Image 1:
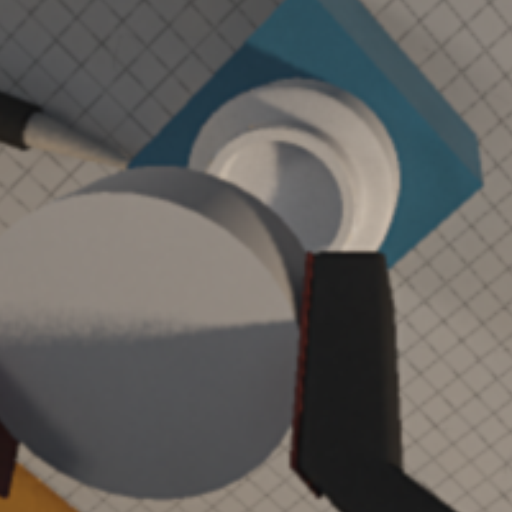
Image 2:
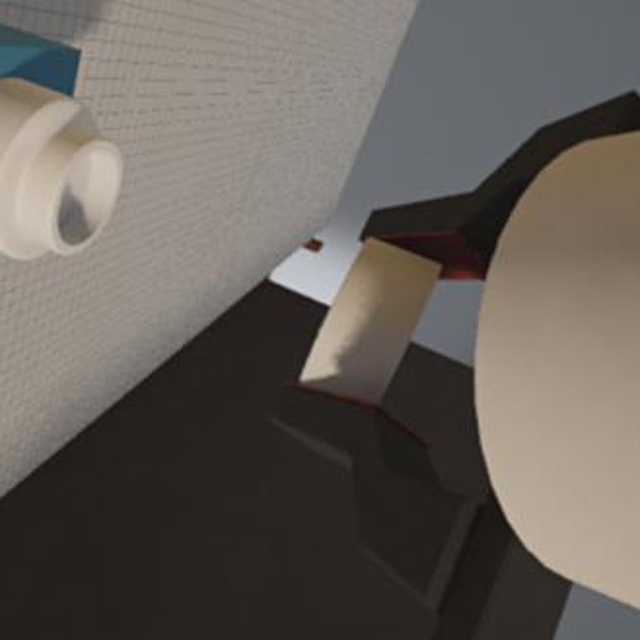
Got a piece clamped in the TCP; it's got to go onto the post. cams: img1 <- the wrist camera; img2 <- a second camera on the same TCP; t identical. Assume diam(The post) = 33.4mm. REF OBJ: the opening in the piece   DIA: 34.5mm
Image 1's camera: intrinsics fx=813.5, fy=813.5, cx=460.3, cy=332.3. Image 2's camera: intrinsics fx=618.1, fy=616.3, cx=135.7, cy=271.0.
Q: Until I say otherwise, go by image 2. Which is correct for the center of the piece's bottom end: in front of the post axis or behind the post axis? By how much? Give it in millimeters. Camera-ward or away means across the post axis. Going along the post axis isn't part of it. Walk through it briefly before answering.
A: Image 2: leading end at (334, 314), post at (89, 198)
Image 1: leading end at (180, 310), post at (278, 205)
Let g be the gap along the axis, d the offset away from image 2's camera, and s the offset downward in image 2
s ≈ 2.0 mm
In image 2 it looks 61.5 mm out along the axis: 0.88 g + 0.48 d = 61.5
In image 1 it looks -0.2 mm across the axis (right is positive): -0.9 d + 0.44 s = -0.2
Solving: g = 69.2 mm, d = 1.2 mm
Final answer: 1.2 mm behind

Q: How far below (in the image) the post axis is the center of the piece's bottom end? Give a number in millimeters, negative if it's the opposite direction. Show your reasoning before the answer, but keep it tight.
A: Leading end at (334, 314), post at (89, 198)
Gap along the axis ≈ 69.2 mm
Pushed straight on, it lands at (88, 206)
Its miss has a component of 7.5 px toward the bottom of the picture
Scale that way ≈ 3.72 px/mm
Offset = 7.5 / 3.72 = 2.0 mm
Final answer: 2.0
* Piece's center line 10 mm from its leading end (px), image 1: (154, 339)
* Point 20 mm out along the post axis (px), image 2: (152, 226)
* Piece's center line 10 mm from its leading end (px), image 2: (377, 333)
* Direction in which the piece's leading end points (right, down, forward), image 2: [-0.84, -0.40, 0.37]
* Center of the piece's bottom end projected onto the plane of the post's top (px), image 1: (285, 196)
